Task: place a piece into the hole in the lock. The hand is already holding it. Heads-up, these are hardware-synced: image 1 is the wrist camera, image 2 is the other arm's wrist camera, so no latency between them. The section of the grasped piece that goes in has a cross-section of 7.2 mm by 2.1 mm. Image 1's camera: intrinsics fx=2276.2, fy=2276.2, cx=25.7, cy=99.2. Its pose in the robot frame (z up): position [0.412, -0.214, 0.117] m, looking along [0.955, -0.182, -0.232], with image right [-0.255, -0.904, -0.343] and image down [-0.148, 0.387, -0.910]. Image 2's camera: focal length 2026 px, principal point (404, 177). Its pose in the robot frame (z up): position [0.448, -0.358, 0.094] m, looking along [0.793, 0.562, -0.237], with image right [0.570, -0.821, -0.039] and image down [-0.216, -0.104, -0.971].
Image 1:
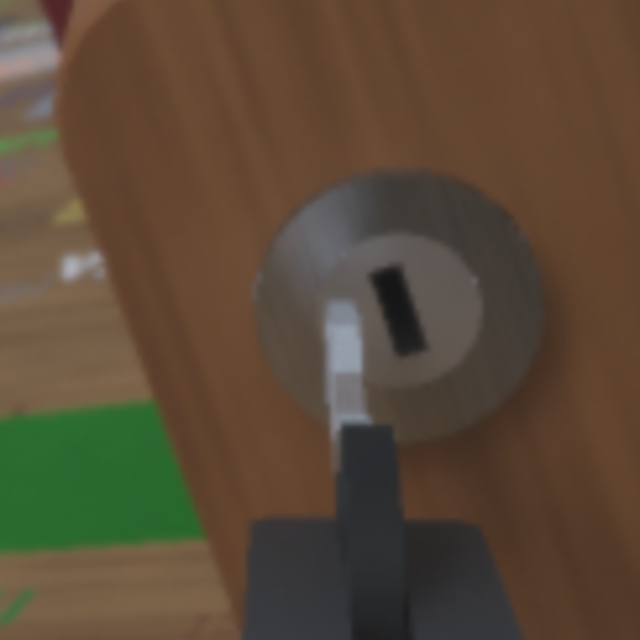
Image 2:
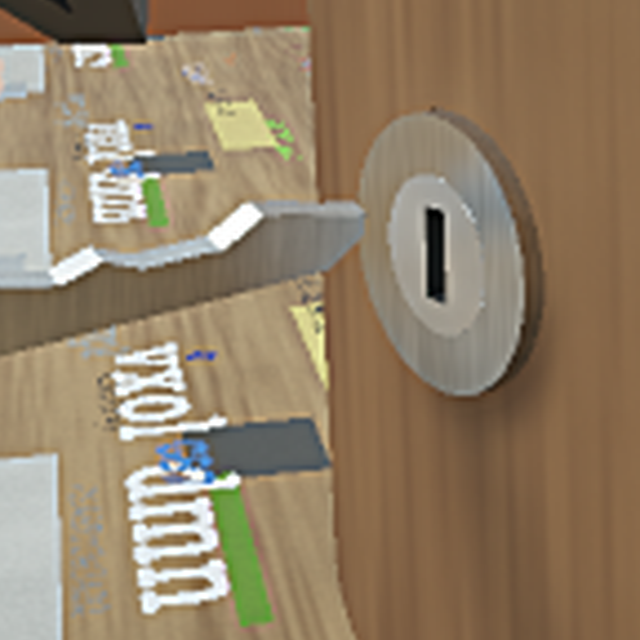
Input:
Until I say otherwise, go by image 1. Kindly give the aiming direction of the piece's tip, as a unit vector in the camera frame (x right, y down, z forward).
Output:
[0.09, -0.32, 0.94]
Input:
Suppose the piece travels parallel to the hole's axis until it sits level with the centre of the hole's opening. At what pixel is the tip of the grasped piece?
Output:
(337, 292)
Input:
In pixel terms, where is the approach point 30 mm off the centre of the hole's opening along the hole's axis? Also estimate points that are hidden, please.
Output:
(432, 471)
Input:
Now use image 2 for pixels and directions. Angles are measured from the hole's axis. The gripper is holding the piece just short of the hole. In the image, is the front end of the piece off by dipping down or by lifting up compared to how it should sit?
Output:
up
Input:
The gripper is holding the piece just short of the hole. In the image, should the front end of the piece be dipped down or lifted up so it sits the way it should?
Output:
down
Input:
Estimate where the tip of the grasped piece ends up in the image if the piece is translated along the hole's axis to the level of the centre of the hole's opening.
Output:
(404, 208)
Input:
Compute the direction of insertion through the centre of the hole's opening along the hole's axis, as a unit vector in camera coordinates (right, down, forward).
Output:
[0.82, -0.17, 0.54]
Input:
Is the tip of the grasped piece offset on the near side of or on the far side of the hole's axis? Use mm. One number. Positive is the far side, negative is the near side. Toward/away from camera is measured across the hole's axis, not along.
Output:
3
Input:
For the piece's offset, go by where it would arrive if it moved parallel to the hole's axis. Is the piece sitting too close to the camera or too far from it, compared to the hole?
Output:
Too far
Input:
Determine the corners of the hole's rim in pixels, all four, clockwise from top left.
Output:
(424, 205), (443, 211), (447, 305), (428, 298)
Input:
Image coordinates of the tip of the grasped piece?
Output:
(357, 218)
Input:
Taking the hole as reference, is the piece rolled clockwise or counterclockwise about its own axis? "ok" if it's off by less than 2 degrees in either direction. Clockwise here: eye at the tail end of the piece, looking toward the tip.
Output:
clockwise
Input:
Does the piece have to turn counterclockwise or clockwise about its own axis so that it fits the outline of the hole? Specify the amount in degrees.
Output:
counterclockwise, 19 degrees
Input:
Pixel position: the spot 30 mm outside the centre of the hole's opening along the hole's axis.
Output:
(100, 331)
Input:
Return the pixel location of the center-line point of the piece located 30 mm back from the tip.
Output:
(11, 305)
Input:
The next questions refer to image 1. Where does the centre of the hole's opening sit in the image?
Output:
(398, 311)
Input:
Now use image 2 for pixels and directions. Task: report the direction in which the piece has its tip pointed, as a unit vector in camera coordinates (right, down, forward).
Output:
[0.84, -0.20, 0.51]
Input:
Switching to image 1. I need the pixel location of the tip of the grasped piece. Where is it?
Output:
(340, 313)
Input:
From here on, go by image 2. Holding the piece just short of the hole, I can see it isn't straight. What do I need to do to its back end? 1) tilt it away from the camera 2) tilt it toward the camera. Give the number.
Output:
2
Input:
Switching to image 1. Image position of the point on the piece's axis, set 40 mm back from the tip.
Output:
(364, 576)
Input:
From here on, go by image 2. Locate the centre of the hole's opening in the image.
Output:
(435, 255)
